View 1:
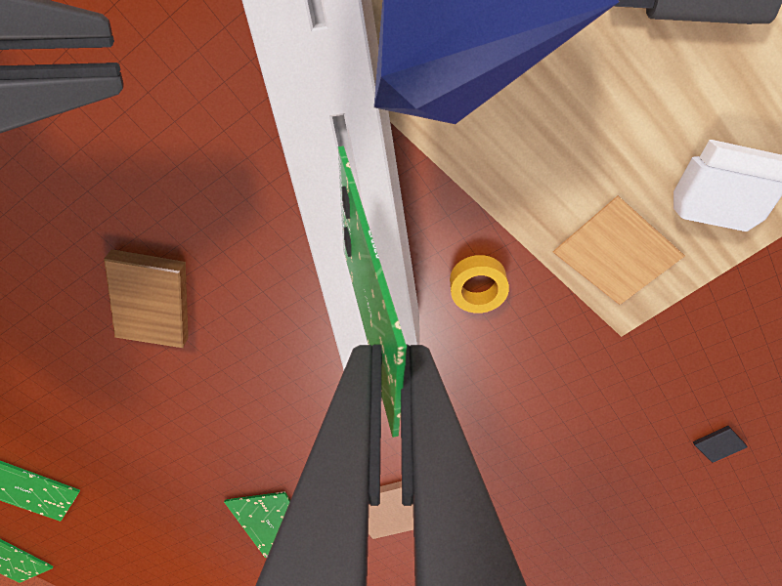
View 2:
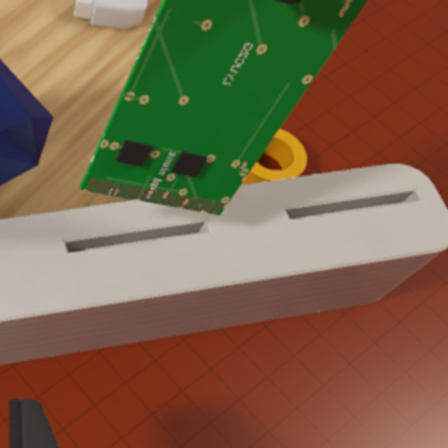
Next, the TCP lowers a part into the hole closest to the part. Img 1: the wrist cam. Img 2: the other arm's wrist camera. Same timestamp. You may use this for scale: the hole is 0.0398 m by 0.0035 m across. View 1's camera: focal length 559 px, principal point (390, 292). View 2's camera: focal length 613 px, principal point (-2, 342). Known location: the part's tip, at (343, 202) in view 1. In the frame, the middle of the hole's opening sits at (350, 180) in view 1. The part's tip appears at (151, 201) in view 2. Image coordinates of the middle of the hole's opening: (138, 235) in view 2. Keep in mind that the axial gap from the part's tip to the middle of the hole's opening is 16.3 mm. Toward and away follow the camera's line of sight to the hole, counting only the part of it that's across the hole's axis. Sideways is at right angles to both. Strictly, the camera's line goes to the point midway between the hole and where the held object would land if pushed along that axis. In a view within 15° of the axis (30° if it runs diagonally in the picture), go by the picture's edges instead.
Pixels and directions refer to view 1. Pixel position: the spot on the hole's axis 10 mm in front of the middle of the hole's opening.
(348, 195)

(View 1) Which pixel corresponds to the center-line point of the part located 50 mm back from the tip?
(384, 346)

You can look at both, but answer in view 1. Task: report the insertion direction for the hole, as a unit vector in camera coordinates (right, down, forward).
[0.03, -0.59, 0.80]

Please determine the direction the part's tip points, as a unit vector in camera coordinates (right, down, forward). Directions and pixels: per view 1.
[-0.24, -0.75, 0.61]

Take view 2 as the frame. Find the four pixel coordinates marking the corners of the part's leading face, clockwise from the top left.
(79, 186), (217, 211), (219, 216), (80, 191)

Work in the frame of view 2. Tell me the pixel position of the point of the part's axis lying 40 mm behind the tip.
(242, 42)

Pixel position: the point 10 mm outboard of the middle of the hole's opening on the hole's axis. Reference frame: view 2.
(147, 214)

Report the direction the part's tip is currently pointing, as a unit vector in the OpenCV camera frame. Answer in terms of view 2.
[-0.26, 0.61, 0.74]

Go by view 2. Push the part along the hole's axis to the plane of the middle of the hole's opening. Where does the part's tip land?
(135, 238)

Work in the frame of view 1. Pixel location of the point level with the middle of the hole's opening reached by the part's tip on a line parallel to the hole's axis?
(348, 177)

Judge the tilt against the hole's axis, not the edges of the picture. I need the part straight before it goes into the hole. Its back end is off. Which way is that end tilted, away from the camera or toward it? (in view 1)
Away from the camera.

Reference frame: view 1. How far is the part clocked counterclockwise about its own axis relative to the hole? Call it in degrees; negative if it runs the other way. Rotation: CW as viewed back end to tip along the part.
-9

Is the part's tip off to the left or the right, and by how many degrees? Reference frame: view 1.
The left, 18°

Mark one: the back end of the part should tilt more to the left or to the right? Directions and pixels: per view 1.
left

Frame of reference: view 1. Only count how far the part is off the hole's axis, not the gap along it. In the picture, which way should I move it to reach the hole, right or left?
right

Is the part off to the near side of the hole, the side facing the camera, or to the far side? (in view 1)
near

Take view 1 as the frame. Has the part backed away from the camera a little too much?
No
